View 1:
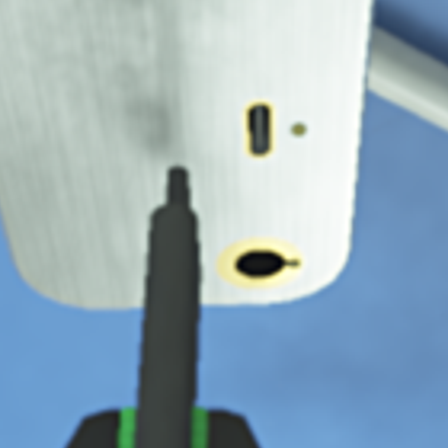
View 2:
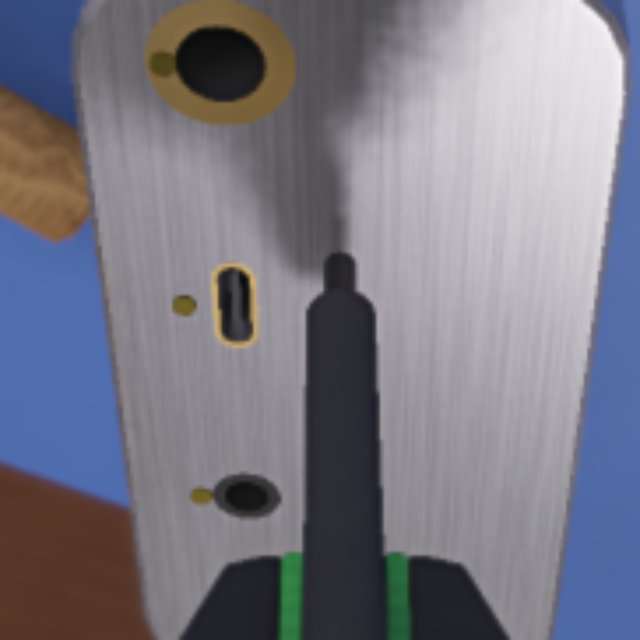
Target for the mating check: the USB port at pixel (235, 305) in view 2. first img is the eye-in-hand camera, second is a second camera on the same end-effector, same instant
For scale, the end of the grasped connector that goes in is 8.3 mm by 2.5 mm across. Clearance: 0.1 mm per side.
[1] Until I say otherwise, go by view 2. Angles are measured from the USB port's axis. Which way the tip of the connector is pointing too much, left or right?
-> It points too much to the left.

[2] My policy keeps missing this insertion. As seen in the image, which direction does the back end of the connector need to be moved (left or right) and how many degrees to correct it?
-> Left, 3 degrees

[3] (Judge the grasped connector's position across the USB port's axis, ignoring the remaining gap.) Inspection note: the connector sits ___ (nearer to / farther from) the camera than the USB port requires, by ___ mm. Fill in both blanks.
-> Nearer to, 6 mm

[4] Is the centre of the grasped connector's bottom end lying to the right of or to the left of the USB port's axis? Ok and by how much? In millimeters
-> 8 mm right

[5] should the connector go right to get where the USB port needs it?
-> no
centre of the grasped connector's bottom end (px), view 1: [179, 188]
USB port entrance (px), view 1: [259, 129]
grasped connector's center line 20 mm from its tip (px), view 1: [171, 346]
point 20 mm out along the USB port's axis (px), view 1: [270, 282]
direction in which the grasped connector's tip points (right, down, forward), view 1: [-0.02, -0.84, 0.54]
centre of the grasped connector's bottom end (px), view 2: [340, 290]
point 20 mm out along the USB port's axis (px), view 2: [206, 494]
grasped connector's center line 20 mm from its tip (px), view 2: [342, 484]
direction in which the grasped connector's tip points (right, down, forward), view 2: [-0.01, -0.64, 0.77]
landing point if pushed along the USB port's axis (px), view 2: [342, 262]
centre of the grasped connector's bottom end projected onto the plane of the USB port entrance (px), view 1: [179, 165]

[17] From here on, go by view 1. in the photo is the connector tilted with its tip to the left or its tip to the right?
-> right

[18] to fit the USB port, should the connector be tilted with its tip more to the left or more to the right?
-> left
